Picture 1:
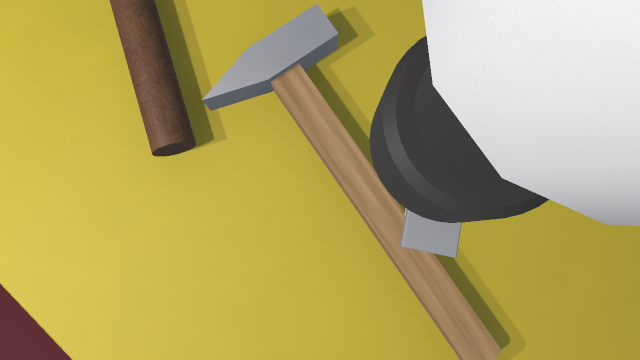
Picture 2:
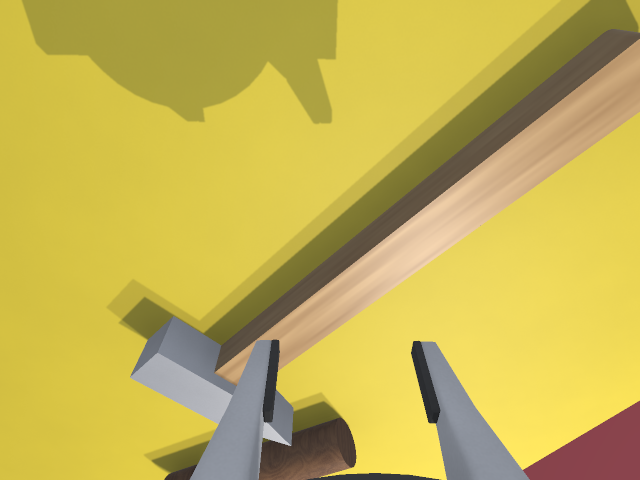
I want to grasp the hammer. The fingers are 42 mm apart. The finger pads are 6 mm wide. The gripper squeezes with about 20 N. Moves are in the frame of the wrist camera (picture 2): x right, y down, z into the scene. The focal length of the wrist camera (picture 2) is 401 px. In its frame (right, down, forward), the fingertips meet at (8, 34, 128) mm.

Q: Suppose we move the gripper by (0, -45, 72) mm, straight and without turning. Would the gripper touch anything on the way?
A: Yes

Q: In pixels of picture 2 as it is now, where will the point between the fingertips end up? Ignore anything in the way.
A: (335, 216)
